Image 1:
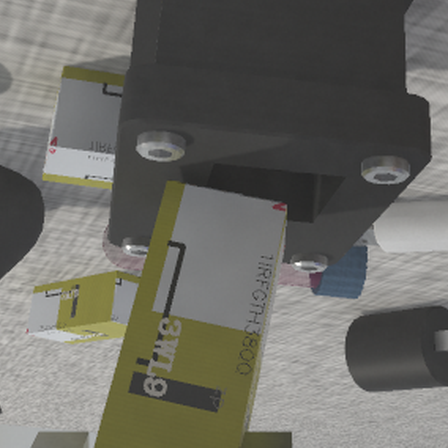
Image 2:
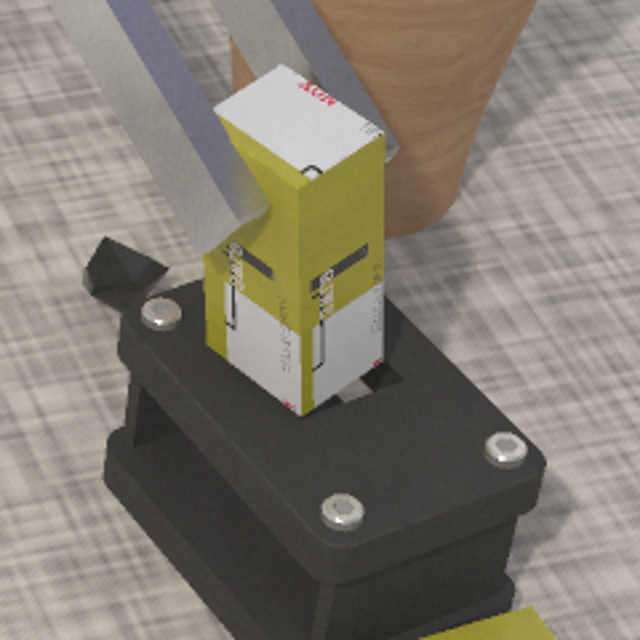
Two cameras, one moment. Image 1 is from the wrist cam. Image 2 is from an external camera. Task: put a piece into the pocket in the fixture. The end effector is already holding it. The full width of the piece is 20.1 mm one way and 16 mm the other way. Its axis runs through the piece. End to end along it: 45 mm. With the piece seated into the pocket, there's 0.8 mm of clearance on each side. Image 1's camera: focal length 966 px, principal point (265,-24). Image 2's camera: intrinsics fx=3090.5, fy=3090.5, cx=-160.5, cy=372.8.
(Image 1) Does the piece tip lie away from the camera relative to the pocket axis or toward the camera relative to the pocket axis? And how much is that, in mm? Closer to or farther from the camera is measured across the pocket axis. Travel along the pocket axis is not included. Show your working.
Image 1: tip at (229,216), pocket at (267,195)
Image 2: tip at (294,354), pocket at (314,354)
Let g be the gap along the axis, d the offset away from image 1's camera, and s the offset to the right in image 1
s ≈ -5.1 mm
In image 1 it looks 3.1 mm out along the axis: 0.95 g + 0.31 d + 0.01 s = 3.1
In image 2 it looks -2.9 mm across the axis (right is positive): 0.75 d + 0.67 s = -2.9
Solving: g = 3.1 mm, d = 0.7 mm
Answer: away, 0.7 mm

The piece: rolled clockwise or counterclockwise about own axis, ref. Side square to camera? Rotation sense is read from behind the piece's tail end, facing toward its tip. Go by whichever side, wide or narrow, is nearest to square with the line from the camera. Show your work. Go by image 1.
Across its tip, its midline runs from (173,204) to (286,227)
Square to the camera, that would run from (173,202) to (285,229)
So it's rolled about 6° counterclockwise
Answer: counterclockwise

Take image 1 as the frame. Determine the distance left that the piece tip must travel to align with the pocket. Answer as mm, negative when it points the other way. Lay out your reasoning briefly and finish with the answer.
Tip at (229,216), pocket at (267,195)
Gap along the axis ≈ 3.1 mm
Pushed straight in, it lands at (230,194)
Its miss has a component of 36.2 px left
Scale that way ≈ 7.13 px/mm
Offset = 36.2 / 7.13 = 5.1 mm
Answer: -5.1

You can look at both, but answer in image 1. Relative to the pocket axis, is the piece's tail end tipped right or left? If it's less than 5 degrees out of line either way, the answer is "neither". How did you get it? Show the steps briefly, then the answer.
Tip at (229,216)
20 mm back along its center line: (194,365)
If it were straight, that would be at (218,369)
The difference has a component of 24.2 px left
At about 7.81 px/mm, that's 24.2 / 7.81 = 3.1 mm
Its tail end leans asin(3.1 / 20) = 9° that way, so its tip points right
Answer: left

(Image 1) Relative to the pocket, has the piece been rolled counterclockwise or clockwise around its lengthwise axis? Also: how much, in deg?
counterclockwise, 9 degrees

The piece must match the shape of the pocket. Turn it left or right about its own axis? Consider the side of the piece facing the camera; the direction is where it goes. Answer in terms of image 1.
right
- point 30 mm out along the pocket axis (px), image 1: (255,430)
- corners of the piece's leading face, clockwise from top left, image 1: (167,178), (287,202), (284,249), (178,227)
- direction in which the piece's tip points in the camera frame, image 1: [0.20, -0.82, 0.53]
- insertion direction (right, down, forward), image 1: [0.05, -0.86, 0.51]
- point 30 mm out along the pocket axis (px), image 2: (341,196)
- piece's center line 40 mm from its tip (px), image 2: (290,151)
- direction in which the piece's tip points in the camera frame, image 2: [0.12, 0.69, 0.71]
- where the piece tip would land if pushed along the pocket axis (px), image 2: (291,369)

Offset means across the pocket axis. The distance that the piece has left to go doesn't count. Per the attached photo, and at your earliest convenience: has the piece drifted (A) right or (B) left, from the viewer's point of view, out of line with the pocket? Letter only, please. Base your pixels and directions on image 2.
B
